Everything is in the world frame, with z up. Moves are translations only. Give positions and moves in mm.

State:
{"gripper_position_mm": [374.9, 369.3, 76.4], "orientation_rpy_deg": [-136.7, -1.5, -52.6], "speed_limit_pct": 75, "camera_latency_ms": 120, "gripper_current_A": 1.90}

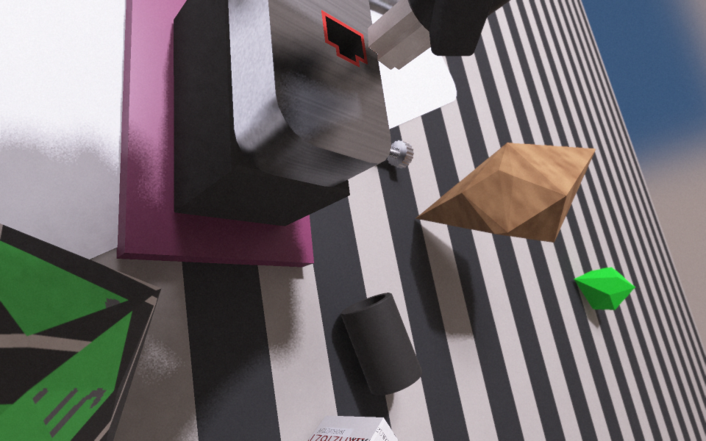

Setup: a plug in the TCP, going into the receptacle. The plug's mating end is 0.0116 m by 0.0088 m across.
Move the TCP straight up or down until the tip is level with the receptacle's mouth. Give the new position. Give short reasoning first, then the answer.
Now at [374.9, 369.3, 76.4]
Move by [0.0, 0.0, -2.3]
x: 374.9 + 0.0 = 374.9
y: 369.3 + 0.0 = 369.3
z: 76.4 - 2.3 = 74.1
Answer: [374.9, 369.3, 74.1]
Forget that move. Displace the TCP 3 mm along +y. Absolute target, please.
[374.9, 372.3, 76.4]
